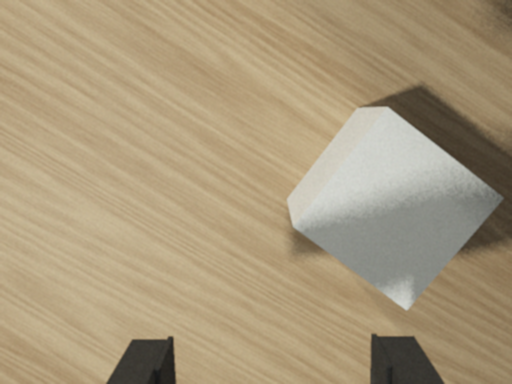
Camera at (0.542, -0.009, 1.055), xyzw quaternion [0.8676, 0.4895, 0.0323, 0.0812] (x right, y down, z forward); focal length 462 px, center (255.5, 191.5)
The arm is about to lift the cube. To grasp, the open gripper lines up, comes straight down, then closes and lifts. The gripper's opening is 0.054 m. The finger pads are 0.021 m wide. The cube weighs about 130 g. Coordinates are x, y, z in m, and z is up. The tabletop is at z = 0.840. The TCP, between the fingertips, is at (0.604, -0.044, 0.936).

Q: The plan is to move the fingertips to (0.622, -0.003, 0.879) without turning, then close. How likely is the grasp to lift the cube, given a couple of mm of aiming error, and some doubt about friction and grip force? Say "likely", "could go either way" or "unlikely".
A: unlikely

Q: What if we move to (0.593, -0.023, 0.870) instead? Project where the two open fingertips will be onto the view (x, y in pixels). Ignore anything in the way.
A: (235, 237) and (367, 234)

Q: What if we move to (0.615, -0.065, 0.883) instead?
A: (174, 344) and (309, 342)
